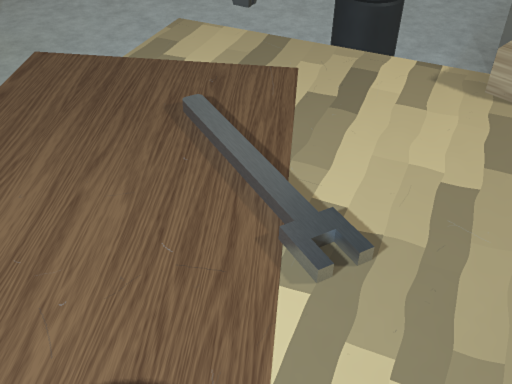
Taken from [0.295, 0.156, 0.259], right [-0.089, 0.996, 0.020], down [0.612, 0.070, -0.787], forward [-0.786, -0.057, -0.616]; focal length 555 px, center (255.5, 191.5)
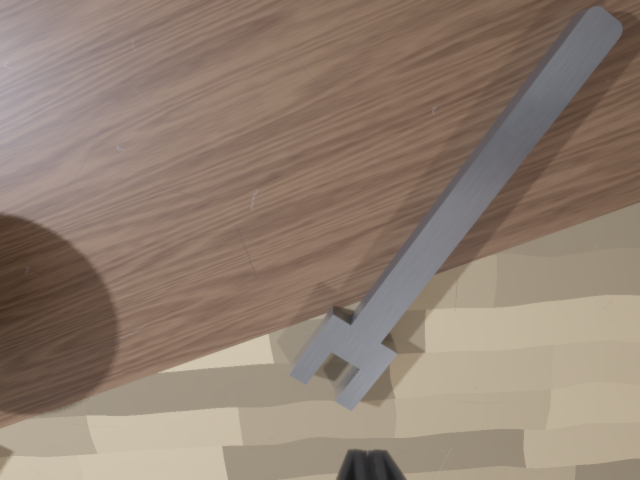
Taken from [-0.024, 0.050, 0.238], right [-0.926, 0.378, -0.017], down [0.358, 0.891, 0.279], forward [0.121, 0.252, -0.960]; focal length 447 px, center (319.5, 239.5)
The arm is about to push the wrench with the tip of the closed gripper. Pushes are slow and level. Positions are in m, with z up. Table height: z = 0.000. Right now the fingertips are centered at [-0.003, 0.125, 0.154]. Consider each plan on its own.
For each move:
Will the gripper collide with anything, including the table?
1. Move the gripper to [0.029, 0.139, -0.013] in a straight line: Yes.
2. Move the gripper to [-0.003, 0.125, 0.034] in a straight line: No.
